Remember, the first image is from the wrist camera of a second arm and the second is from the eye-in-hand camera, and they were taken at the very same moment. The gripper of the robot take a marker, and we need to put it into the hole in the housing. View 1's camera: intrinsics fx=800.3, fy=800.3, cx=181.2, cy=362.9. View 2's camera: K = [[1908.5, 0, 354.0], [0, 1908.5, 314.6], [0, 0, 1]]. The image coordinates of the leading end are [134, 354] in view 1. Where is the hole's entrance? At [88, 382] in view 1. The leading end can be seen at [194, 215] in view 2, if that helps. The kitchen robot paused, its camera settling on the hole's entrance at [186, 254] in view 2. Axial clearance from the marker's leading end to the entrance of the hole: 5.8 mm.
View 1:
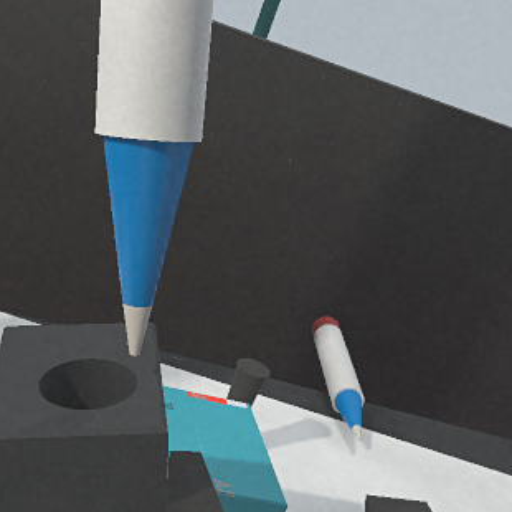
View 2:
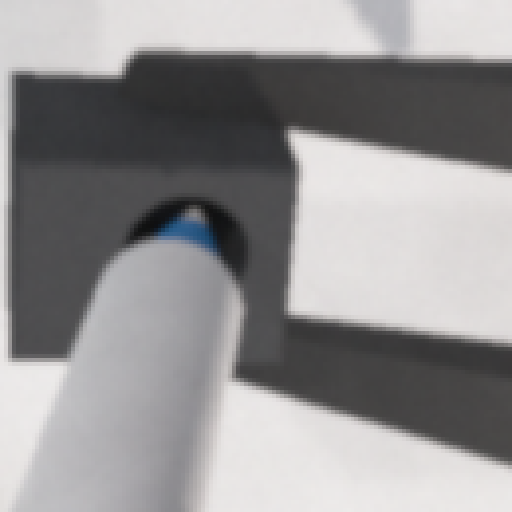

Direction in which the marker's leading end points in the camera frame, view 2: [0.01, -0.35, 0.94]
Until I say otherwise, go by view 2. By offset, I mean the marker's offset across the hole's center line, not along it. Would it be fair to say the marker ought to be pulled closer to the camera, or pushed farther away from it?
pushed
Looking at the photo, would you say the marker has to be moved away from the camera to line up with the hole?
Yes
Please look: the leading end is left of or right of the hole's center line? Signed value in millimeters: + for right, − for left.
2.5
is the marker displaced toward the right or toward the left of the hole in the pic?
toward the right
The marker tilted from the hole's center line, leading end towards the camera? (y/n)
No
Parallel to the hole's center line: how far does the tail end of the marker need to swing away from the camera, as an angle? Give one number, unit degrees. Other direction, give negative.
8
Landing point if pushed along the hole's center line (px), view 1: [135, 381]
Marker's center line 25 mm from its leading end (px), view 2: [178, 273]
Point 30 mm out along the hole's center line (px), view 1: [80, 229]
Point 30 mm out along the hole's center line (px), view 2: [208, 347]
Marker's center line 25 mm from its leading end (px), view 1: [143, 216]
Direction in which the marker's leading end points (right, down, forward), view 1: [-0.08, 0.94, 0.32]
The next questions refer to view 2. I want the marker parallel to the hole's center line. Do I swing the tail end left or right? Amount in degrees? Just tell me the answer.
9 deg right
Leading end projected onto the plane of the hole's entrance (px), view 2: [190, 199]
